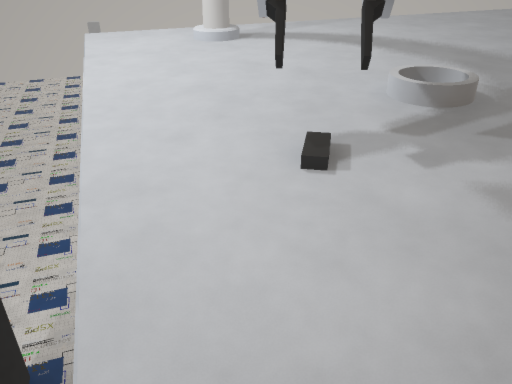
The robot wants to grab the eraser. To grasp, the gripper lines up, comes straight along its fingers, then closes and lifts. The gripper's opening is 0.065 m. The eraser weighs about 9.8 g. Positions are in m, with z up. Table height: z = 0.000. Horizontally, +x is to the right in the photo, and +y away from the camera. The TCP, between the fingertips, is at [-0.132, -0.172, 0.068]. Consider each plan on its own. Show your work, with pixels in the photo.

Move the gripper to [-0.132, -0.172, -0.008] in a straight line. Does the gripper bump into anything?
Path of the gripper's tip: [321, 62] to [316, 149]
Height above the table: 0.068 m to -0.008 m
After 0.062 m, a finger hits the table at [280, 136].
Answer: Yes

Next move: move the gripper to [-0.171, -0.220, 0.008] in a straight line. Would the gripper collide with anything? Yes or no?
Path of the gripper's tip: [321, 62] to [276, 153]
Height above the table: 0.068 m to 0.008 m
After 0.072 m, a finger hits the eraser at [329, 145].
Answer: Yes

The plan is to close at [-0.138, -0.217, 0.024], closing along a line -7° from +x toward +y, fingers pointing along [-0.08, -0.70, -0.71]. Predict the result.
Open fingertips: [277, 132] and [361, 134]
Their height above the table: 0.024 m
Way in: clear.
Between the pads: nothing. They close 0.008 m short of it.
Answer: The fingers miss it, and close on air.
